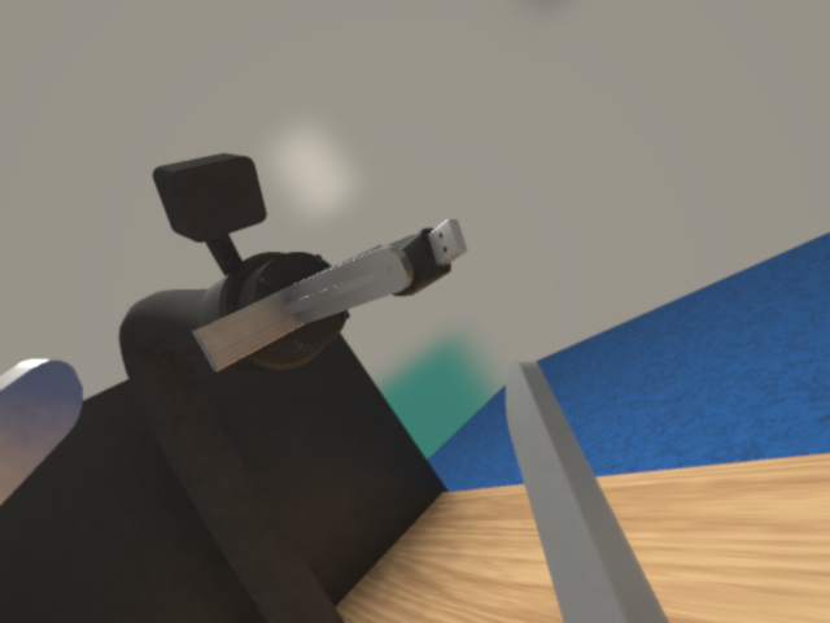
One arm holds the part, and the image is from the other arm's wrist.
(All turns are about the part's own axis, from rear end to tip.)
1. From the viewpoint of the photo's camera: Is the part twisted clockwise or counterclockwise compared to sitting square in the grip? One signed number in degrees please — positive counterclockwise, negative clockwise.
-19.6
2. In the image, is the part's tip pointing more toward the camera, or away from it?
Toward
